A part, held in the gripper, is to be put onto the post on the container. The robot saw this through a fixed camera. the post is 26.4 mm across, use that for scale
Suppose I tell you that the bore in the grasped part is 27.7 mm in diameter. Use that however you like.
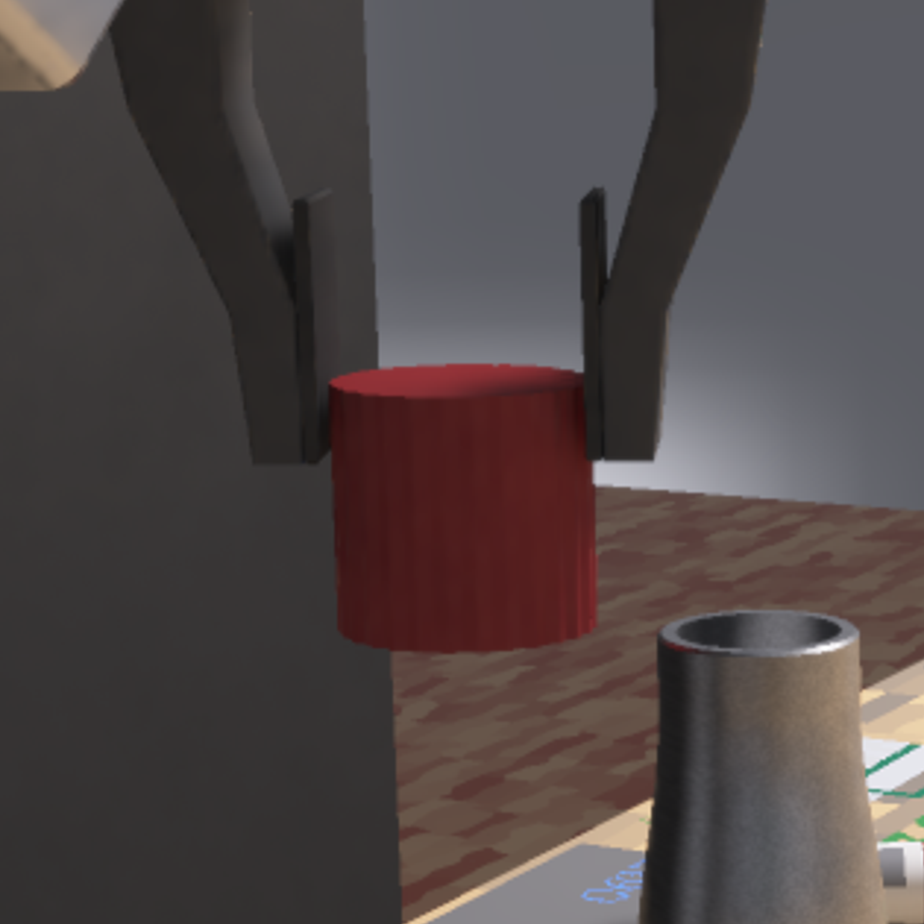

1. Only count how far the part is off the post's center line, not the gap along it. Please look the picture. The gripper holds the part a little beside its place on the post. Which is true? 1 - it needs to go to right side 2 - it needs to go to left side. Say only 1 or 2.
1
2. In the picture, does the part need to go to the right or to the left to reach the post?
It needs to go to the right.
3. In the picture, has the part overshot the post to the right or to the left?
It has overshot to the left.
